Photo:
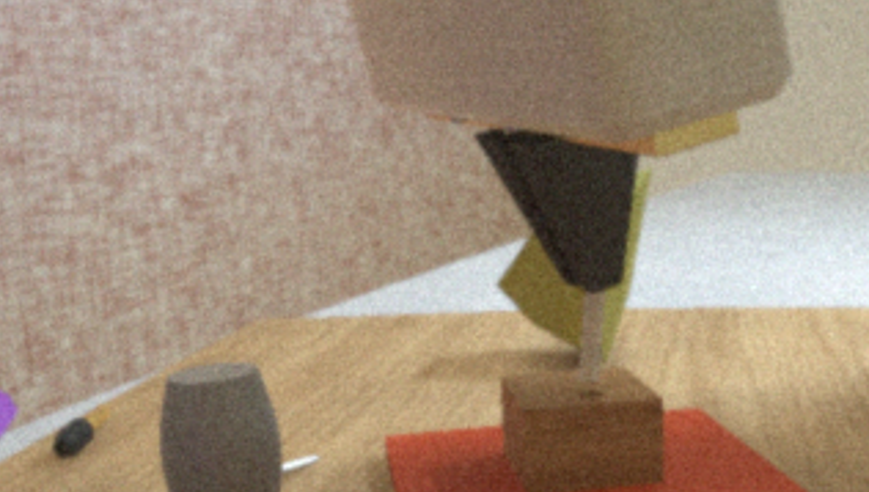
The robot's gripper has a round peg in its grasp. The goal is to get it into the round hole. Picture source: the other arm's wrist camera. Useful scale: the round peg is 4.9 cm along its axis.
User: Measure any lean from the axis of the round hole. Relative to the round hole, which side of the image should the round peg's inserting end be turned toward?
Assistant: Right

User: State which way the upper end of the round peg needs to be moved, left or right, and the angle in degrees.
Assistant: Left, 6.1 degrees
